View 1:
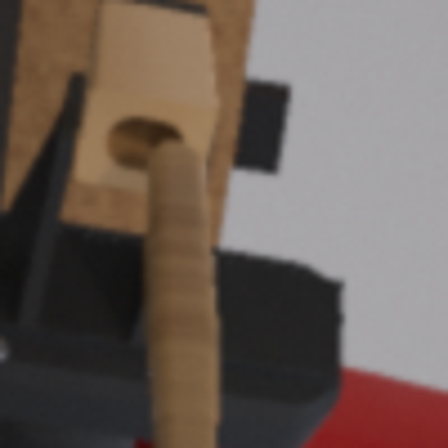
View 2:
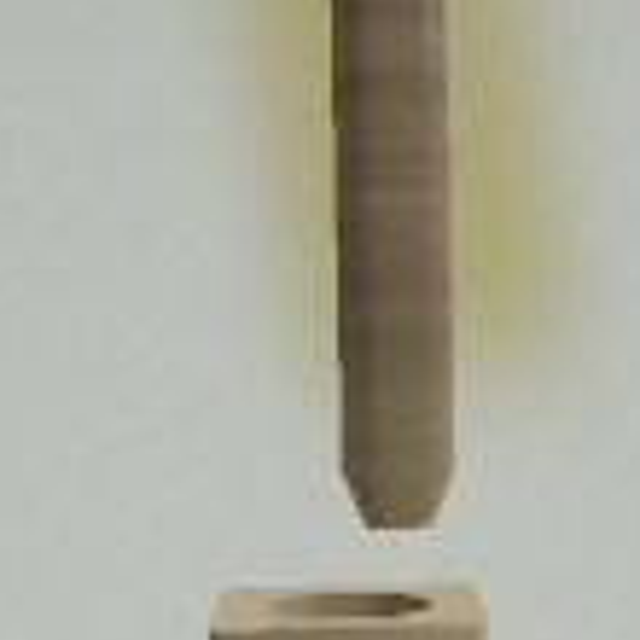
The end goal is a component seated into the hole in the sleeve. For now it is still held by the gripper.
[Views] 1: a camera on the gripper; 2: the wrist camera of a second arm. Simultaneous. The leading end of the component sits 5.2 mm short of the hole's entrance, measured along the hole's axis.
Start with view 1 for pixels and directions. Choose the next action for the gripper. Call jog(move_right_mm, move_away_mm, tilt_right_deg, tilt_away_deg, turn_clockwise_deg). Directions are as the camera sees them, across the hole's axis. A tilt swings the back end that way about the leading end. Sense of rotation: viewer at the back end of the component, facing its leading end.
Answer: jog(-4.4, 1.8, 0, 0, 4)
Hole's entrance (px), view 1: (145, 145)
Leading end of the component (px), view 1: (175, 151)
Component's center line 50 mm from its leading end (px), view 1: (182, 364)
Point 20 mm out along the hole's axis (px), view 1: (144, 214)
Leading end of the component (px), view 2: (399, 525)
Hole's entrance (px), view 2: (347, 605)
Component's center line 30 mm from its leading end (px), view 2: (390, 109)
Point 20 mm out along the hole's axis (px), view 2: (341, 323)
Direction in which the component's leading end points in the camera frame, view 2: [0.02, 0.98, 0.21]
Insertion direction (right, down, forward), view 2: [0.02, 0.98, 0.21]
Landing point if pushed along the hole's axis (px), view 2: (401, 596)
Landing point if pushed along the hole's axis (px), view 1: (174, 134)

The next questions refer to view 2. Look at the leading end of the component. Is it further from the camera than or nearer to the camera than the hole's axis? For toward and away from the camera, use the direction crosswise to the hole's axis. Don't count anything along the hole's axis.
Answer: Further

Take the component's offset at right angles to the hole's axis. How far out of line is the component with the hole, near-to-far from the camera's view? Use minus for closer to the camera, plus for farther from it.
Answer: +3 mm
